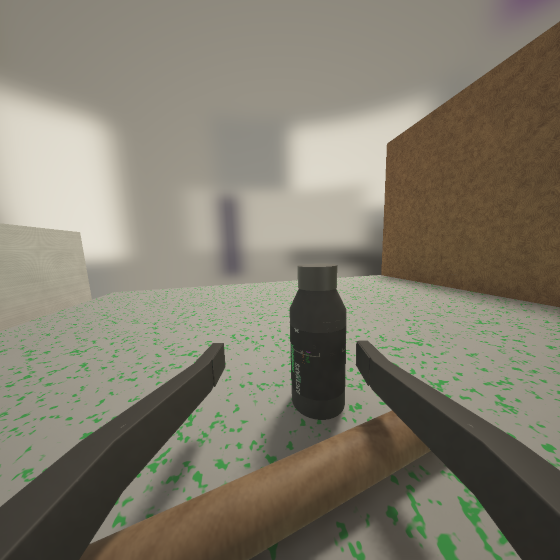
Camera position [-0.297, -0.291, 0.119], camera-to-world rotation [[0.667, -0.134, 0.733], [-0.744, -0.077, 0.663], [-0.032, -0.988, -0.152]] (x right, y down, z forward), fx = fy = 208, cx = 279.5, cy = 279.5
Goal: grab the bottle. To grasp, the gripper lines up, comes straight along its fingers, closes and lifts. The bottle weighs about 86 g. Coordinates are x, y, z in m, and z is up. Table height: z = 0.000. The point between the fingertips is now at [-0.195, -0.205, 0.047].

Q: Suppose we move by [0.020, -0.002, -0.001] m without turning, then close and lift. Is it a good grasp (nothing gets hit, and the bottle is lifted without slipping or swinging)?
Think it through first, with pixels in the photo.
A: Open fingertips: [248, 346] and [369, 344]
Their height above the table: 0.047 m
Way in: clear.
The fingers overlap it by 0.018 m from their tips.
Width at the pads: 0.040 m
Once gripped, the pads press on it about 10° from head-on.
Weight: about 86 g
Center of mass: [317, 342]
The pads can hold that.
Answer: Yes

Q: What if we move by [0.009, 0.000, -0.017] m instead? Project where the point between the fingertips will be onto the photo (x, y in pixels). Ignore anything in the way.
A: [298, 370]

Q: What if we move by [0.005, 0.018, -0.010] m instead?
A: [275, 356]
